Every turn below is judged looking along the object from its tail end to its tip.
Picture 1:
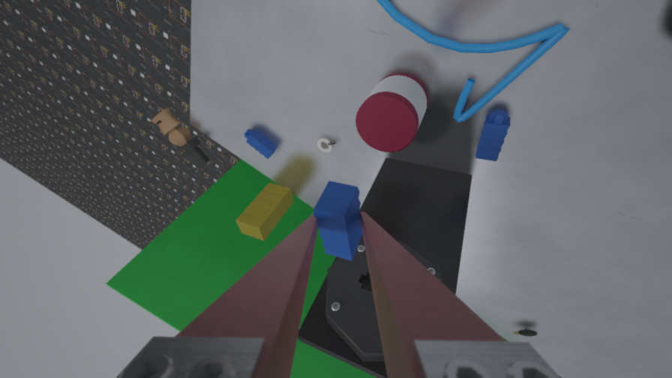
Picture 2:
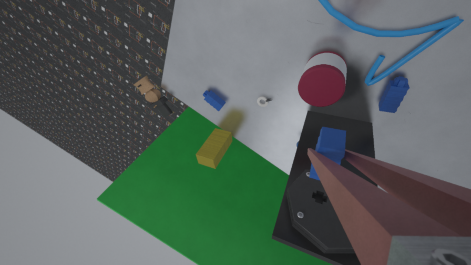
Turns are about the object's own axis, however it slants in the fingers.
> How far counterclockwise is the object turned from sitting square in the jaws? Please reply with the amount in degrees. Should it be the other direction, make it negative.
-20.8

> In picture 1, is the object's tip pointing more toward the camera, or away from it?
away

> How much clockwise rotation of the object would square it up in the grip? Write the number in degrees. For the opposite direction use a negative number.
-20.8
